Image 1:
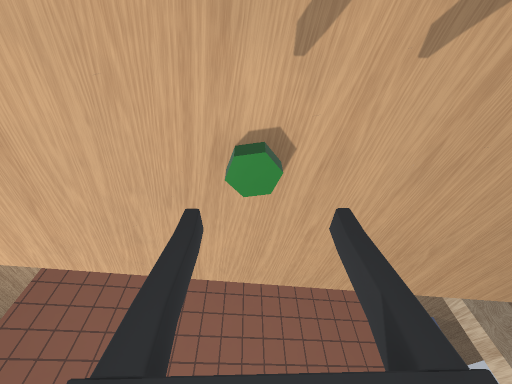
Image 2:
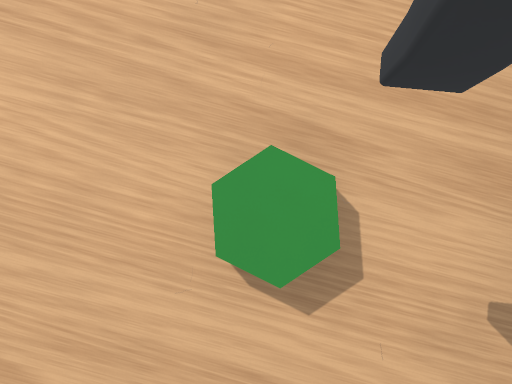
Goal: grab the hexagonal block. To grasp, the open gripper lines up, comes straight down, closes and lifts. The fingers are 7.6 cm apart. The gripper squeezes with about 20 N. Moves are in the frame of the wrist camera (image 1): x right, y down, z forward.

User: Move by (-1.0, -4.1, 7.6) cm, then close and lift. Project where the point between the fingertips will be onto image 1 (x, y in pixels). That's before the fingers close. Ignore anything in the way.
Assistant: (252, 165)

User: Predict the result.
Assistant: It's held firmly, and lifts cleanly.
